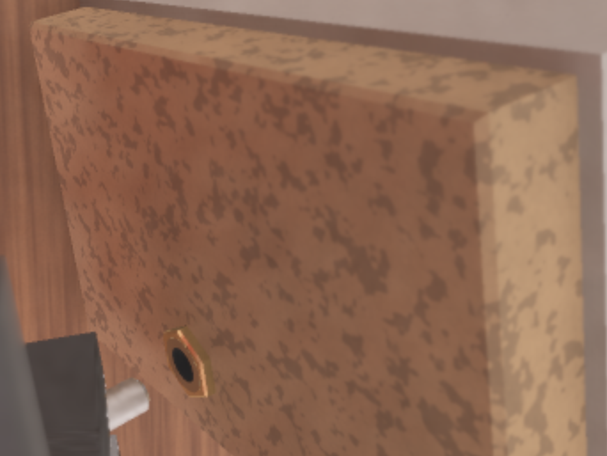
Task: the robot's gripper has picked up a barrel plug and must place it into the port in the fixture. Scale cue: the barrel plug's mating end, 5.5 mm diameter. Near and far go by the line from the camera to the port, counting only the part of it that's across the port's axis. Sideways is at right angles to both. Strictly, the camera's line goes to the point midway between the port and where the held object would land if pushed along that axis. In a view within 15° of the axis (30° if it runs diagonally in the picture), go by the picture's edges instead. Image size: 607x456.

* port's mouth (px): (182, 364)
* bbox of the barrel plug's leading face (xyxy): [135, 380, 149, 403]
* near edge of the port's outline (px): (189, 361)
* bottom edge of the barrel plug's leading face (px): (148, 403)
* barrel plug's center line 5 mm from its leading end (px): (116, 406)
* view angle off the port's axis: 66.1 degrees
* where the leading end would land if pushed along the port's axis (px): (190, 367)
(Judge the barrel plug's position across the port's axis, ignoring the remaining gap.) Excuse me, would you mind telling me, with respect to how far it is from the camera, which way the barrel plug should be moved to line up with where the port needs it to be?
Farther from the camera
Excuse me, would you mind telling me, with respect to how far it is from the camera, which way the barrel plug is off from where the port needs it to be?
Too near the camera
